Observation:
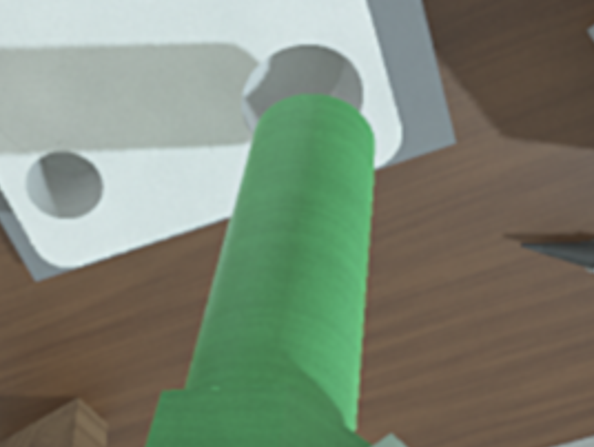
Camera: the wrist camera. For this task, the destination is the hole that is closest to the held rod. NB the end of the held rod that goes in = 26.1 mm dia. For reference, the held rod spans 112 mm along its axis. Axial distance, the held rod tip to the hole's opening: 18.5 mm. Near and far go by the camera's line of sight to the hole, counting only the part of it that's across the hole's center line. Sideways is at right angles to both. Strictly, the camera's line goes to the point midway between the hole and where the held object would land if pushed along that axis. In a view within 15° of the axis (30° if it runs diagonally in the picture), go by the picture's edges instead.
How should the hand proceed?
Tilt the held rod's tail end 16° right and 3° closer to the camera, pivoting on its leading end. Then push it straight in.
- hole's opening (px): (302, 101)
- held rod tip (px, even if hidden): (314, 139)
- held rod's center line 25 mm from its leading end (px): (301, 212)
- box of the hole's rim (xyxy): [241, 43, 363, 155]
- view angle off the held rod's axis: 35°
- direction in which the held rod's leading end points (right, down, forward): [0.27, -0.63, 0.73]
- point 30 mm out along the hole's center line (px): (324, 160)
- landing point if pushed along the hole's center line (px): (301, 105)
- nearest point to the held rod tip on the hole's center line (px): (315, 135)
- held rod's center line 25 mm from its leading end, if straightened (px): (335, 197)
